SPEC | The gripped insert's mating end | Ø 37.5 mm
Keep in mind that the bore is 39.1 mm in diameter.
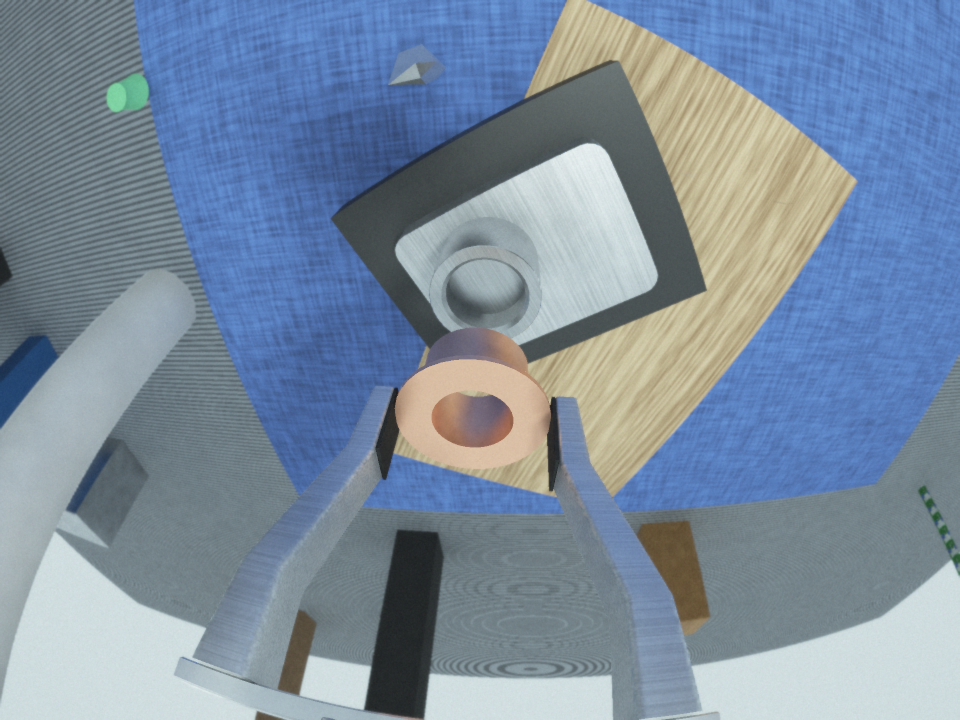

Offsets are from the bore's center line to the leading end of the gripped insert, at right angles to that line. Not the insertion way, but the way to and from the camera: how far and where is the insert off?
6.6 mm too close to the camera
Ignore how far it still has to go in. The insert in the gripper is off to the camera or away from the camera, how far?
To the camera, 6.6 mm.
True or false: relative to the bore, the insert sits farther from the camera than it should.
False
